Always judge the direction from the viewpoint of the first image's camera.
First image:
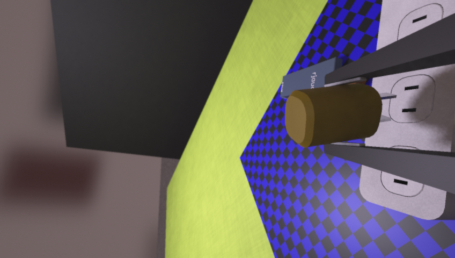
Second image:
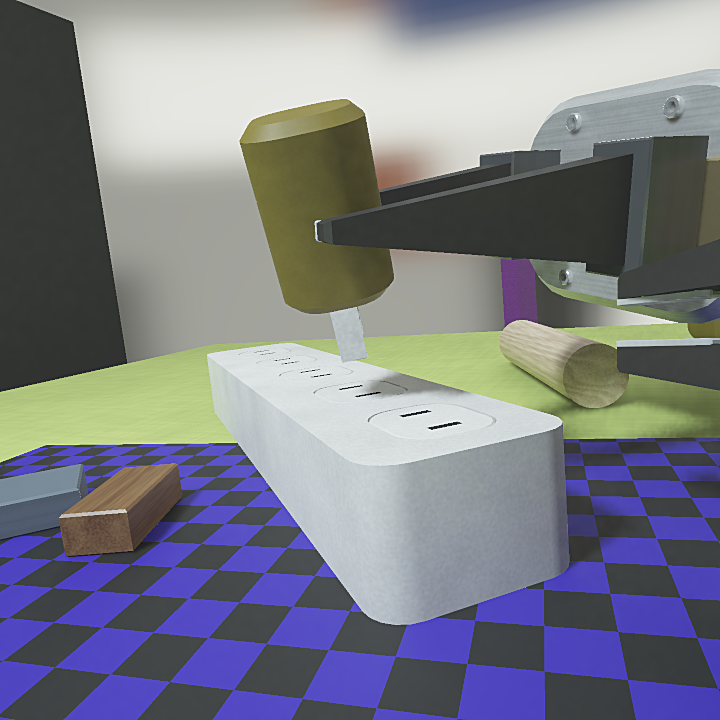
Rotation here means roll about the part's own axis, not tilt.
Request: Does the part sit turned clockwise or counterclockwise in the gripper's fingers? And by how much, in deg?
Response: 21° clockwise
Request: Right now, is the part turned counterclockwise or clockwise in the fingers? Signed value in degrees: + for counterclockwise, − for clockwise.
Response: -21
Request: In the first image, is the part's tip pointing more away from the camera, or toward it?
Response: away
